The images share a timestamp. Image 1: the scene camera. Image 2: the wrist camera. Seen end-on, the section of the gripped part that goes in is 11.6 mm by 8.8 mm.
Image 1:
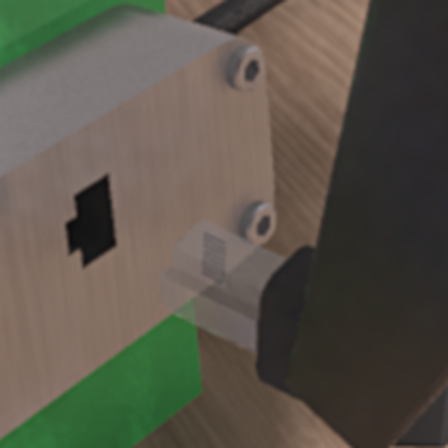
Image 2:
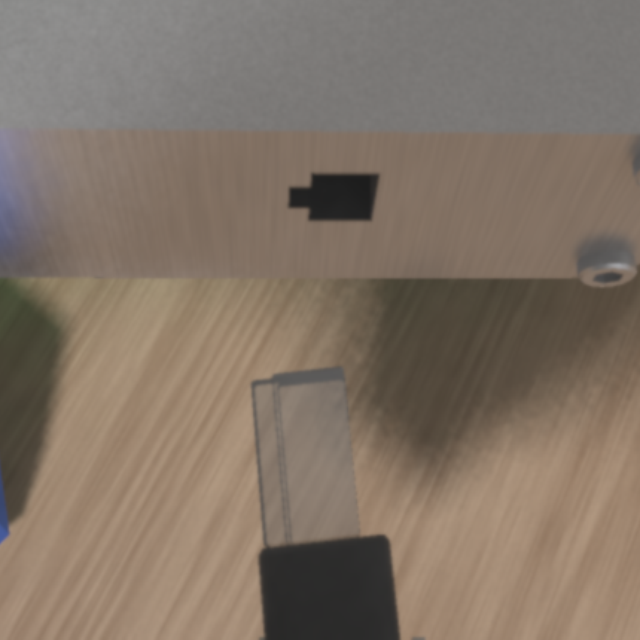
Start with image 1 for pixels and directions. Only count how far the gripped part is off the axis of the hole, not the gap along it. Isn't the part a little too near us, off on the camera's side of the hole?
Yes
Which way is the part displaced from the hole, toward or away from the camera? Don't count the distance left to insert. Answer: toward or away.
toward
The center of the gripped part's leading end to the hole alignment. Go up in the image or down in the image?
up
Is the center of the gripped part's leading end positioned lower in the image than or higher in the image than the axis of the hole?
lower
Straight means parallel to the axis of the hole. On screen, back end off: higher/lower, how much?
Lower, 4°
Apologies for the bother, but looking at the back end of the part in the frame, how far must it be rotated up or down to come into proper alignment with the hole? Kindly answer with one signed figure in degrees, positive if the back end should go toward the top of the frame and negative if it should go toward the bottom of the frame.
+4°
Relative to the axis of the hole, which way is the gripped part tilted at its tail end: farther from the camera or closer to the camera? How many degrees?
farther, 11°
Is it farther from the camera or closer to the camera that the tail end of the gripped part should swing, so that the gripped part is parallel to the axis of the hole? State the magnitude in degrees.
closer, 11°
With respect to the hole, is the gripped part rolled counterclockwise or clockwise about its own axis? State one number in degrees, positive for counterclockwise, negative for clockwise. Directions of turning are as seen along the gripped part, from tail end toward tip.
4
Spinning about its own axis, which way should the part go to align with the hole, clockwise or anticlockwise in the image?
It should go clockwise.
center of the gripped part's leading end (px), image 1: (185,265)
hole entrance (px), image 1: (95,220)
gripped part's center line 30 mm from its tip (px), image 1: (380,359)
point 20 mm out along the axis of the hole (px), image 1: (206,264)
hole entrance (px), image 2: (342,198)
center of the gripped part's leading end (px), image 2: (309,376)
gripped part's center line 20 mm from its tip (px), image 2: (330,598)
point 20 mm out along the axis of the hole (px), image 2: (346,385)
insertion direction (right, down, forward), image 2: [-0.03, -0.87, 0.48]
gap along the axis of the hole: 19.7 mm
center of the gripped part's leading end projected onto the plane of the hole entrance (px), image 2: (308,191)
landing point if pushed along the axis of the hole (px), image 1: (76,222)
